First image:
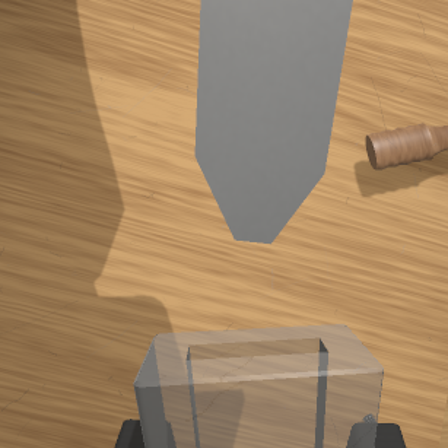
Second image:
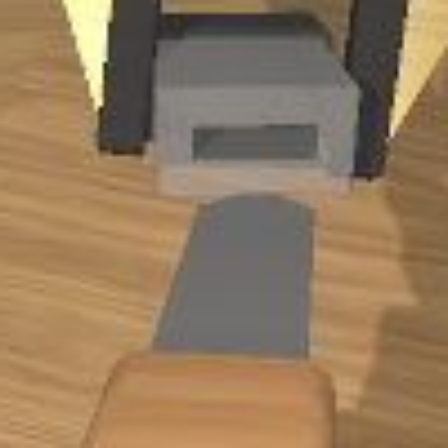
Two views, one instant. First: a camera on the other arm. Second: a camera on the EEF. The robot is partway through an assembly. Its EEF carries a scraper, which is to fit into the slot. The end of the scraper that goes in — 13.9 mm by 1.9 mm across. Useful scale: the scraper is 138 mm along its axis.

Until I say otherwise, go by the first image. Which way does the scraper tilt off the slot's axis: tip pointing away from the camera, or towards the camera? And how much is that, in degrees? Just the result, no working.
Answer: Towards, 1°

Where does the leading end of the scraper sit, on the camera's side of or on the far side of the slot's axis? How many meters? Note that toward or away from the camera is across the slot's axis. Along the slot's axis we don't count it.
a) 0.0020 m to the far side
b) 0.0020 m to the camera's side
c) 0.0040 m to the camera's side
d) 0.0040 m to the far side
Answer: d

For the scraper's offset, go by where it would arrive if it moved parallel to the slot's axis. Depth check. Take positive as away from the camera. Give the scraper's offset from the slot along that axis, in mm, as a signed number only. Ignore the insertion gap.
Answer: +4.0

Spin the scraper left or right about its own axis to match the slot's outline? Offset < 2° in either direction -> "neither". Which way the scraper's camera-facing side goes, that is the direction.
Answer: neither

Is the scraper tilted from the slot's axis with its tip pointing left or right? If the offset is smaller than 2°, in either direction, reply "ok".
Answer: Left

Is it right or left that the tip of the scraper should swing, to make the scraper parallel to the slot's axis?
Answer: Right
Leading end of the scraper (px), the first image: (252, 241)
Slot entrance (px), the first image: (256, 348)
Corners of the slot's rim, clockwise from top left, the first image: (189, 345), (319, 337), (328, 352), (185, 360)
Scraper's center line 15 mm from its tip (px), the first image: (268, 88)
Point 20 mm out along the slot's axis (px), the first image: (251, 162)
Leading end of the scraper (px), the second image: (259, 197)
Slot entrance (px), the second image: (255, 142)
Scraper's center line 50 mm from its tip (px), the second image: (229, 352)
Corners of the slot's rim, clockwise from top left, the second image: (193, 125), (319, 124), (316, 159), (192, 160)
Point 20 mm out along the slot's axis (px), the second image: (268, 183)
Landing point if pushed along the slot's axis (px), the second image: (252, 172)
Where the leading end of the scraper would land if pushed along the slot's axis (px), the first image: (255, 336)

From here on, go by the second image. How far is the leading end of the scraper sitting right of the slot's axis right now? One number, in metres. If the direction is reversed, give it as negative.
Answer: -0.0001
